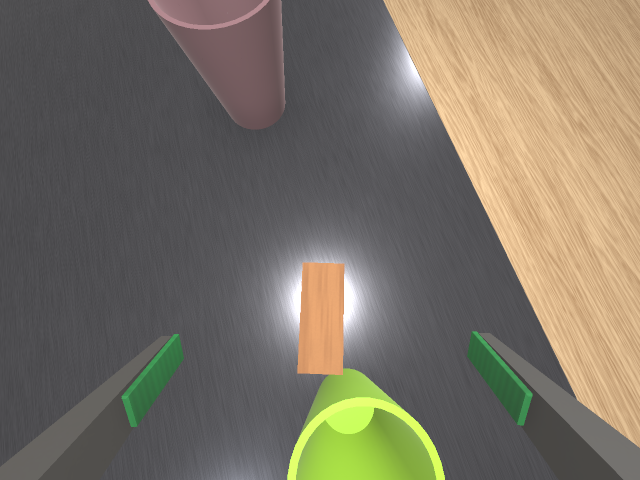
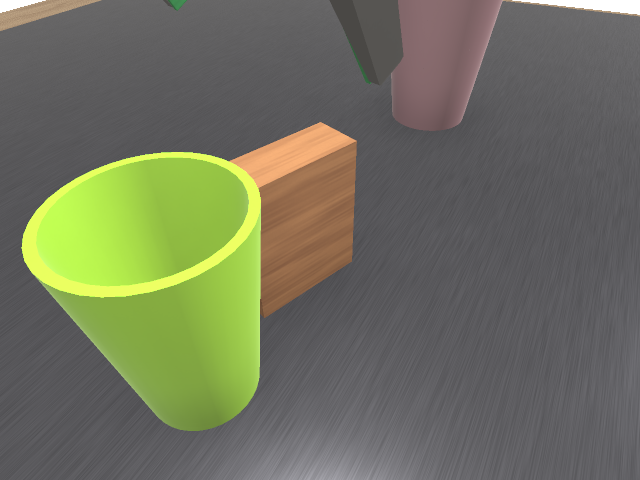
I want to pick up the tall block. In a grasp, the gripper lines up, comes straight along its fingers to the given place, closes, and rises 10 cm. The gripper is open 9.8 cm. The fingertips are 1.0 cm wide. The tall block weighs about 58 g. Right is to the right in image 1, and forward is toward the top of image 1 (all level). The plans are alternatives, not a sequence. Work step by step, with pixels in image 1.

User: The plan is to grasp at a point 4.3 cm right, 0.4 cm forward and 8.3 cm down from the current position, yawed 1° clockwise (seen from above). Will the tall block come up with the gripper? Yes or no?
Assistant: Open fingertips: (314, 315) and (464, 315)
Their height above the table: 3.9 cm
Way in: a finger hits the tall block at (311, 368).
Answer: No

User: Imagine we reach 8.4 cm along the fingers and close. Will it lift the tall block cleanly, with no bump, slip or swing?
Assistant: Open fingertips: (248, 257) and (398, 255)
Their height above the table: 4.9 cm
Way in: clear.
The fingers overlap it by 2.9 cm from their tips.
Width at the pads: 2.3 cm
Once gripped, the pads press on it head-on.
Weight: about 58 g
Center of mass: (322, 312)
The pads can hold that.
Answer: Yes

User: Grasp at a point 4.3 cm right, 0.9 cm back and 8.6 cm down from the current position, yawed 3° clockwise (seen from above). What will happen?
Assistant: Open fingertips: (315, 332) and (465, 339)
Their height above the table: 3.6 cm
Way in: a finger hits the cup at (304, 435).
Answer: A finger hits the cup on the way in.

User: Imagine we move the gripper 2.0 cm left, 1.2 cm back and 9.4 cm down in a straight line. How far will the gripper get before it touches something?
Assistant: Path of the gripper's tip: (324, 344) to (294, 339)
Height above the table: 12.2 cm to 2.8 cm
After 6.6 cm, a finger hits the cup at (410, 416).
Answer: About 6.6 cm
